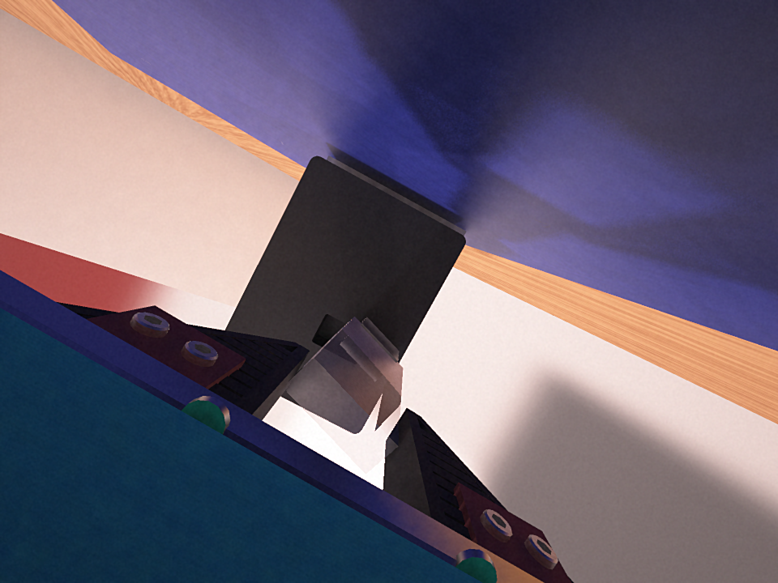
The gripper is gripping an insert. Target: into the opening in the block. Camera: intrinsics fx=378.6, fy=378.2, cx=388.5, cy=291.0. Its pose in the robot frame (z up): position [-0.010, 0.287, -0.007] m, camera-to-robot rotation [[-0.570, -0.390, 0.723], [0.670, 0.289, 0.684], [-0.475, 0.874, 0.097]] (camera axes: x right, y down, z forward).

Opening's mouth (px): (341, 339)
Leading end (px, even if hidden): (373, 342)
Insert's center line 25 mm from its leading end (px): (366, 358)
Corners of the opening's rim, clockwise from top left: (326, 313), (371, 337), (356, 365), (311, 341)
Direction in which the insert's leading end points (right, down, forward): [0.05, -0.08, 1.00]
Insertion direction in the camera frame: [0.01, -0.11, 0.99]
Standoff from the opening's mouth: 0.7 mm
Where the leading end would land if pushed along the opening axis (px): (373, 342)
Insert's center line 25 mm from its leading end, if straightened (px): (369, 360)

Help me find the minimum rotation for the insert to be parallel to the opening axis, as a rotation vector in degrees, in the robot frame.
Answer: [0, 0, -3]

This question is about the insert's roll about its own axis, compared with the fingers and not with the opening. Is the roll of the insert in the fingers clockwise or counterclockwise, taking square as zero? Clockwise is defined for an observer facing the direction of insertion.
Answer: Clockwise

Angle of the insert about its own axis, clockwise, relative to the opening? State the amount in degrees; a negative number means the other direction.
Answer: +18

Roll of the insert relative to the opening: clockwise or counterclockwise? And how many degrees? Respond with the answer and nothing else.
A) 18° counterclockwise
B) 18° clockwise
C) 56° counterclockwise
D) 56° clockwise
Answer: B

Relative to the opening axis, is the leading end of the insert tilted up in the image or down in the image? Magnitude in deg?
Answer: 1° down

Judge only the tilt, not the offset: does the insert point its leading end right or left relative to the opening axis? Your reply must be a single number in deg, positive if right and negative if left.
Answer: +3

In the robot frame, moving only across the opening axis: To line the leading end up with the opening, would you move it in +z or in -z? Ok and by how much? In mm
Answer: 5.1 mm +z
